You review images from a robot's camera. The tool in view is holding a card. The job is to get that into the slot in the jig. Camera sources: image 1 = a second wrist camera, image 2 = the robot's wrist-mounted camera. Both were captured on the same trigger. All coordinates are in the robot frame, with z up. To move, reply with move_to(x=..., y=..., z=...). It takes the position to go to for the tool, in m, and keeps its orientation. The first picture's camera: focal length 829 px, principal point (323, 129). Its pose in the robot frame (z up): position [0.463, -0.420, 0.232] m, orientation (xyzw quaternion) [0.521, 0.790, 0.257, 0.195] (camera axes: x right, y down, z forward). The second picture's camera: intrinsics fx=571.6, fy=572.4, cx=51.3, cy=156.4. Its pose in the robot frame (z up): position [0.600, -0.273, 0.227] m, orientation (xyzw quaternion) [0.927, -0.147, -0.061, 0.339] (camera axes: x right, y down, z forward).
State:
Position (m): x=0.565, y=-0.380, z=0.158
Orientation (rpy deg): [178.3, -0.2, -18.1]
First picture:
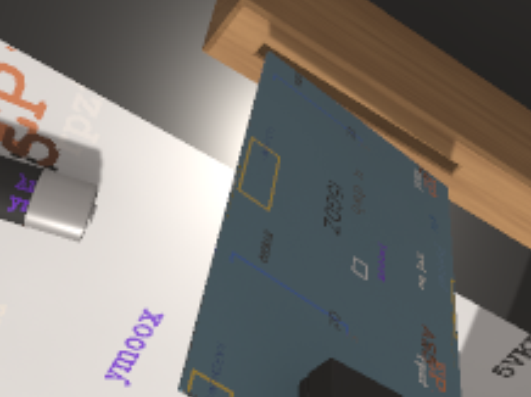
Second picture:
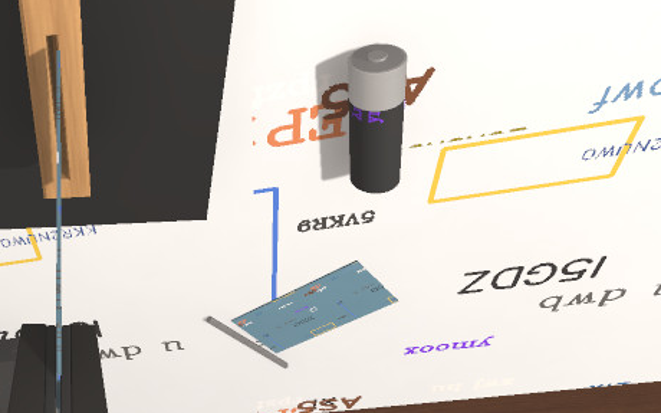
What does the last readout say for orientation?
[178.3, -0.2, -18.1]

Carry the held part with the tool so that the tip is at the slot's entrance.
move_to(x=0.565, y=-0.380, z=0.154)

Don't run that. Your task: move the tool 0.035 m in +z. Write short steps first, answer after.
Now at x=0.565, y=-0.380, z=0.158
Move by x=0.000, y=0.000, z=0.035
x: 0.565 + 0.000 = 0.565
y: -0.380 + 0.000 = -0.380
z: 0.158 + 0.035 = 0.193
So: move_to(x=0.565, y=-0.380, z=0.193)
